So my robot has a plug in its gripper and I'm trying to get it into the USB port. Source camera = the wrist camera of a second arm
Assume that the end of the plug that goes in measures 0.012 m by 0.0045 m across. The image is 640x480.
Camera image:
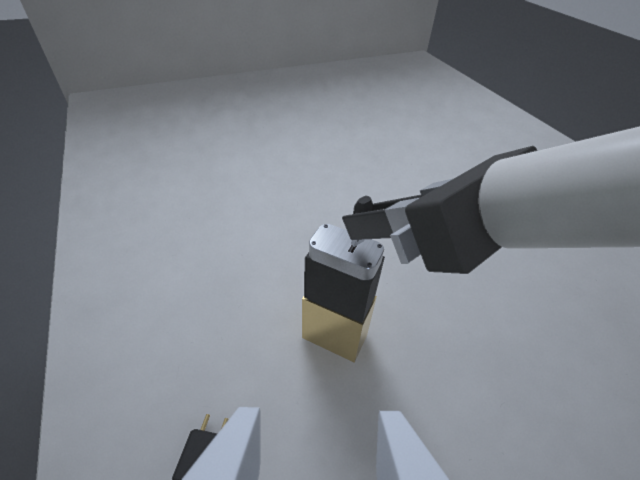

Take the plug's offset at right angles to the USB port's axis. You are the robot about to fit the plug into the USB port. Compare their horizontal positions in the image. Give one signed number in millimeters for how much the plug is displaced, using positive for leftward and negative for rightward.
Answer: -3 mm

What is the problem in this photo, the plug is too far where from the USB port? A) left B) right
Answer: B

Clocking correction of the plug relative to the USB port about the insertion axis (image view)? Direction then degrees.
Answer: CCW 25 deg

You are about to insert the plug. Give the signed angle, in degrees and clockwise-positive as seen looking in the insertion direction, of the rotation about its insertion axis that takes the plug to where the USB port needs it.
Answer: -25°
